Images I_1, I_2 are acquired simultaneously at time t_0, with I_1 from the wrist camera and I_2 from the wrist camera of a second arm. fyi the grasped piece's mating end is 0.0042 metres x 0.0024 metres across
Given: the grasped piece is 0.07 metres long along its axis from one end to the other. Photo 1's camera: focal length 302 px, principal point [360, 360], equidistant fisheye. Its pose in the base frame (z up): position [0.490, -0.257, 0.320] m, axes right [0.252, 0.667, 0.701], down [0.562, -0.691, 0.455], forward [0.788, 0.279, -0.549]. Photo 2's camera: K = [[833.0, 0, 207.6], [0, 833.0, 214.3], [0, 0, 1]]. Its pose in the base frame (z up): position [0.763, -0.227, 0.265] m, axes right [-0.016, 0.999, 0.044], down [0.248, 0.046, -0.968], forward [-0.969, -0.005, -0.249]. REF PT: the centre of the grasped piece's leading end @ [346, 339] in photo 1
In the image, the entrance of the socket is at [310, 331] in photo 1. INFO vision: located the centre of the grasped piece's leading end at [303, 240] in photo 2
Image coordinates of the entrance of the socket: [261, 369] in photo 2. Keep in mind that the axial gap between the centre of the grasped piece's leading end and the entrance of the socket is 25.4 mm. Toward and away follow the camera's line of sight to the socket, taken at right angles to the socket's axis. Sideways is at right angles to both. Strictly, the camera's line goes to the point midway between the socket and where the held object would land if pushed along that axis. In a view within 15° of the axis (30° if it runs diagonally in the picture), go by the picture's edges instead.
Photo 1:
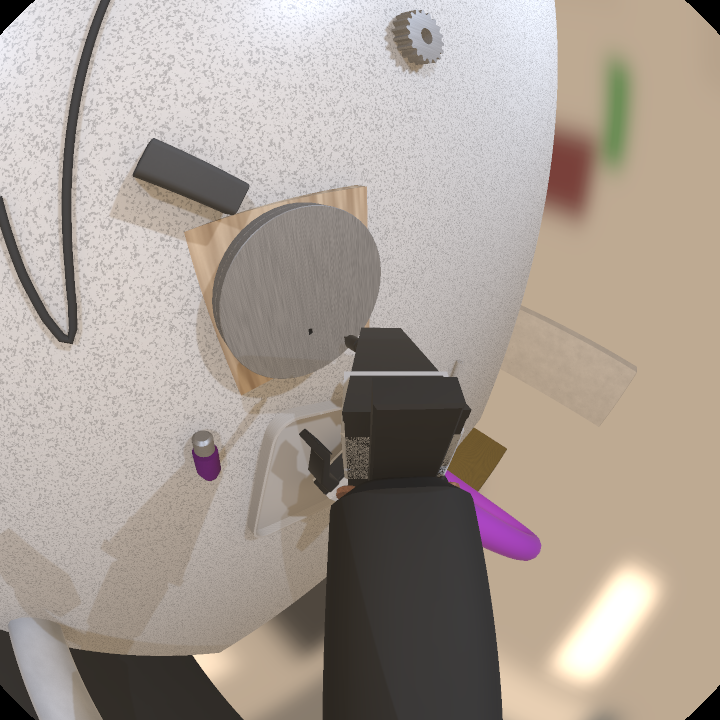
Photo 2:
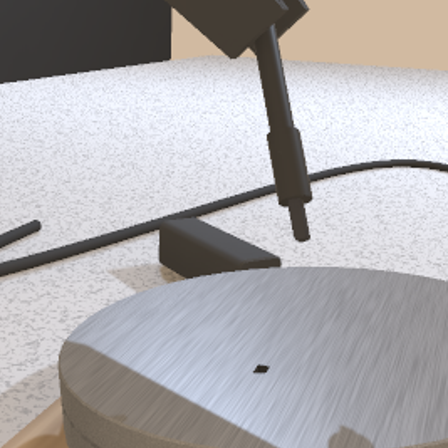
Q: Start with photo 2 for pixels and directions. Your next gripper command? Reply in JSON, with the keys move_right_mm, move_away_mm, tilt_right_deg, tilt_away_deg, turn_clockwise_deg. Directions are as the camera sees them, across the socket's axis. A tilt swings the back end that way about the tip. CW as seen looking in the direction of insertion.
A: {"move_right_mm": -8.8, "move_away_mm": -2.4, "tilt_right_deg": 8, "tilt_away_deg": -29, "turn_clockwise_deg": -2}
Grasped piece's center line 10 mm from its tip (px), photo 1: [352, 342]
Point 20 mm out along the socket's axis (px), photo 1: [329, 347]
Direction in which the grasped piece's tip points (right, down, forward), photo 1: [-0.33, -0.22, 0.92]
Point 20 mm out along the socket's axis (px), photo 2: [258, 271]
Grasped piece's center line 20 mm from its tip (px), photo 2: [285, 144]
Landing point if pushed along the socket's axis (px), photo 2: [306, 363]
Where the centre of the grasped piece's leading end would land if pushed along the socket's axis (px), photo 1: [320, 319]
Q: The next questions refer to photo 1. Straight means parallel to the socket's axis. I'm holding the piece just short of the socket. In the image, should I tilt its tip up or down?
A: Up
